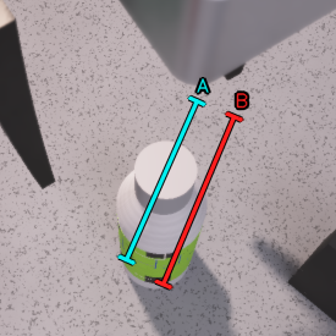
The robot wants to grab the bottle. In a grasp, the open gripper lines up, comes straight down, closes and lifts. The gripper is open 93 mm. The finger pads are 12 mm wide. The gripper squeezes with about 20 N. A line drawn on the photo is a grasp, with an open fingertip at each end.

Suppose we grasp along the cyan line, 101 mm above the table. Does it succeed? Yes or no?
Yes
